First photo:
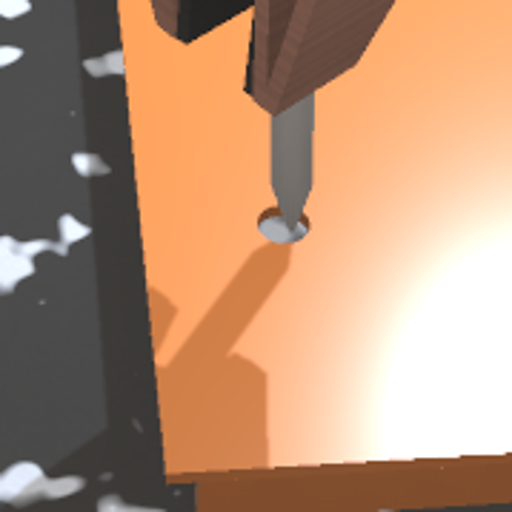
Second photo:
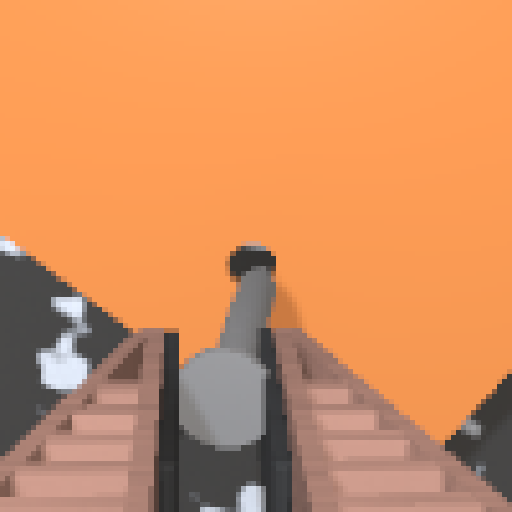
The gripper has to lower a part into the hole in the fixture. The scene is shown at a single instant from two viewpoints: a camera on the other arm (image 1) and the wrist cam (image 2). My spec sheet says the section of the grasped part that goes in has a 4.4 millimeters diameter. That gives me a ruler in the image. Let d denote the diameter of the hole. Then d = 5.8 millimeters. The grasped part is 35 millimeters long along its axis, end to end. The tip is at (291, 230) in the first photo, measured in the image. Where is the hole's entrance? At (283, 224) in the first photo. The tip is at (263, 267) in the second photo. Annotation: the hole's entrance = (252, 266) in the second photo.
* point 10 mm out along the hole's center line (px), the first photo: (290, 157)

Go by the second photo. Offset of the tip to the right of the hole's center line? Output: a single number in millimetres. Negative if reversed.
1

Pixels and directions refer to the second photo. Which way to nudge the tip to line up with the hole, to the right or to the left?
left
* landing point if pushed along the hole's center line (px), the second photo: (263, 267)
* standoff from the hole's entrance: 0 mm

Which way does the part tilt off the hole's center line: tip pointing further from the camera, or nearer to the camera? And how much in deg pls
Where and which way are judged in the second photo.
0°
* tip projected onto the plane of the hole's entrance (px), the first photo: (291, 231)
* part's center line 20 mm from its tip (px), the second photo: (243, 334)
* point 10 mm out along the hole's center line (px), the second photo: (251, 297)

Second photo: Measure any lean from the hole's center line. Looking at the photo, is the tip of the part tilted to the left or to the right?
To the right.
